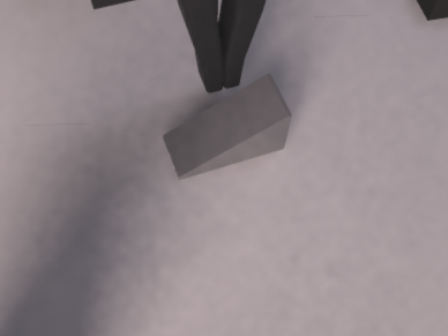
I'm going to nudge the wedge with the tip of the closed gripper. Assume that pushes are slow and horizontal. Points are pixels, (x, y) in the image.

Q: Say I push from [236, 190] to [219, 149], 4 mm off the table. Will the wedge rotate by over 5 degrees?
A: Yes.
